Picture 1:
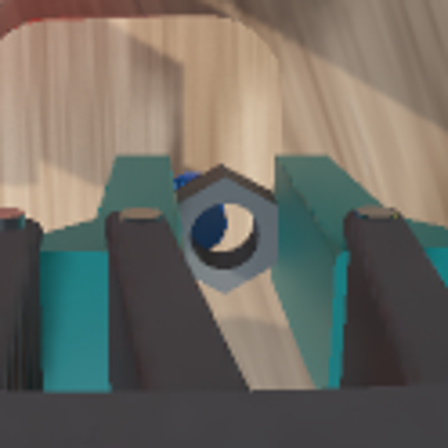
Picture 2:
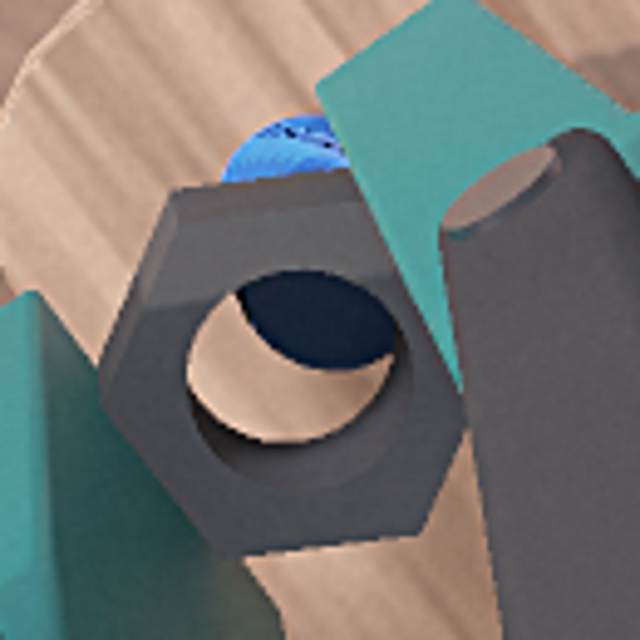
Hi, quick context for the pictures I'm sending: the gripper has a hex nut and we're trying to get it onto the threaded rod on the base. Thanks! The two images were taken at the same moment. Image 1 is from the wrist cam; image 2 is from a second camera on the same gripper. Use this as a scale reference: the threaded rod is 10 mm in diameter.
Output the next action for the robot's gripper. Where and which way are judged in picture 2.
Move the hex nut 3 mm right and 2 mm to the near side. Then push it straight on.
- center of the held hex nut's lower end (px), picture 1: (220, 220)
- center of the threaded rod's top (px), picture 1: (197, 224)
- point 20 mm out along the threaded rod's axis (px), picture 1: (206, 264)
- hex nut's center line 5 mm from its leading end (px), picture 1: (223, 229)
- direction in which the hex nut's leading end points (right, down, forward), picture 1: [0.01, -0.19, 0.98]
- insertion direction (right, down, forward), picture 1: [0.00, -0.17, 0.99]
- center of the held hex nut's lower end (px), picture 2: (286, 337)
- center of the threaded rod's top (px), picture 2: (336, 277)
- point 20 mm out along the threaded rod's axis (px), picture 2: (382, 393)
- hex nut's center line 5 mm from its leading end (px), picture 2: (294, 362)
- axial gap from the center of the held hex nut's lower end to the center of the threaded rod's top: 0 mm
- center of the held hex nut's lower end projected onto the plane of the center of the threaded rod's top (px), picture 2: (285, 334)
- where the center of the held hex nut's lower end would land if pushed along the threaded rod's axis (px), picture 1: (220, 219)
